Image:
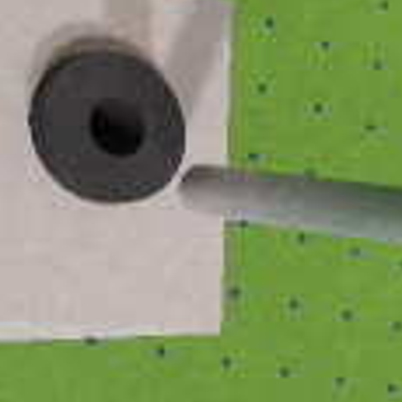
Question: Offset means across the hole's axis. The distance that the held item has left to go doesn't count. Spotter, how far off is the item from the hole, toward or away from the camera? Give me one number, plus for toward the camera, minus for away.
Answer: -2.3 mm
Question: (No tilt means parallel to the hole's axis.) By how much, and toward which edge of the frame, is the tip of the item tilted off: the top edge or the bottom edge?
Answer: 9° toward the top edge
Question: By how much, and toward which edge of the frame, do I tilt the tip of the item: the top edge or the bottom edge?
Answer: 9° toward the bottom edge
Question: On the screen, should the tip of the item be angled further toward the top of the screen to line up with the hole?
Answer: No
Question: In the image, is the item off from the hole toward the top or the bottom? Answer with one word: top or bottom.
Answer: bottom
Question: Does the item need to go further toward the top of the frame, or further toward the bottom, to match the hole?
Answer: Further toward the top
